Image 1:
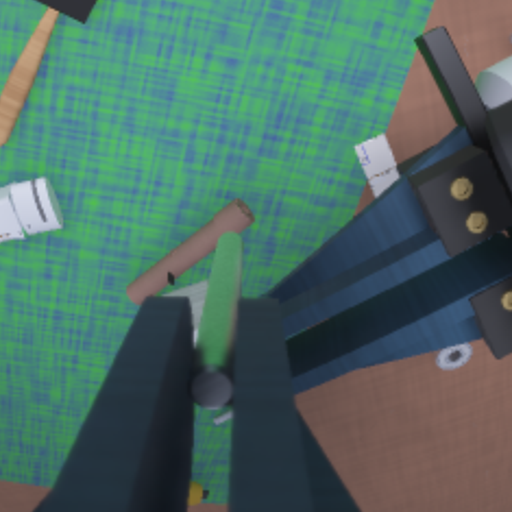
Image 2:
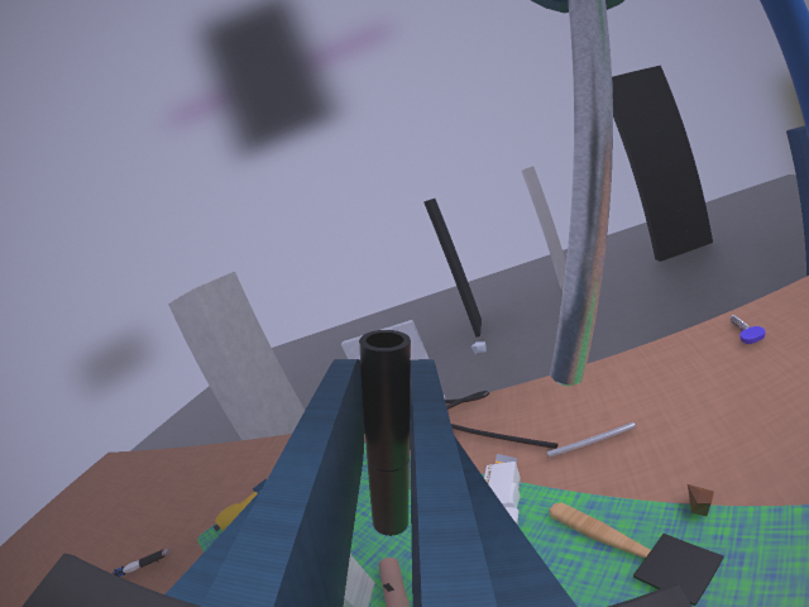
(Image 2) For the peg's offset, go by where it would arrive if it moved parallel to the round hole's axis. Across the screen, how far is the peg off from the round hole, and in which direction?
32 mm to the right

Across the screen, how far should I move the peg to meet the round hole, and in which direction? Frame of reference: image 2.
32 mm to the left

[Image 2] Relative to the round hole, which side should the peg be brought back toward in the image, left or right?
Left

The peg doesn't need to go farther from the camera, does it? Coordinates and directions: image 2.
Yes, it does.
